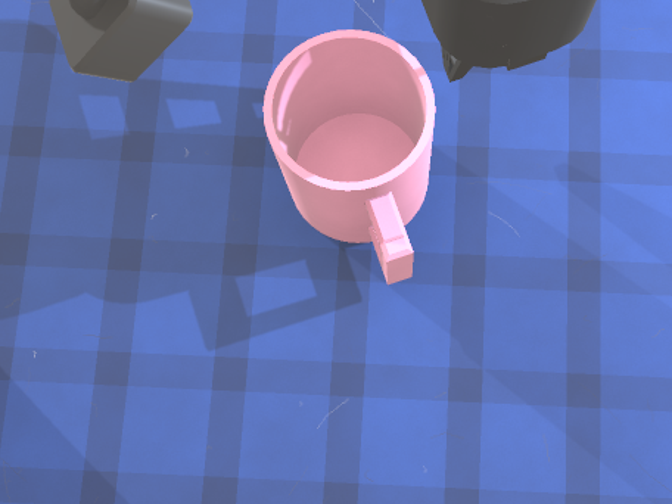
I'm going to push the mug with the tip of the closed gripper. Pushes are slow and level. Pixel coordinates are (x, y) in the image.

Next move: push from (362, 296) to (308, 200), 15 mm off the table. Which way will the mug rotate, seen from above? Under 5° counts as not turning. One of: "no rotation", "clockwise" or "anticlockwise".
clockwise
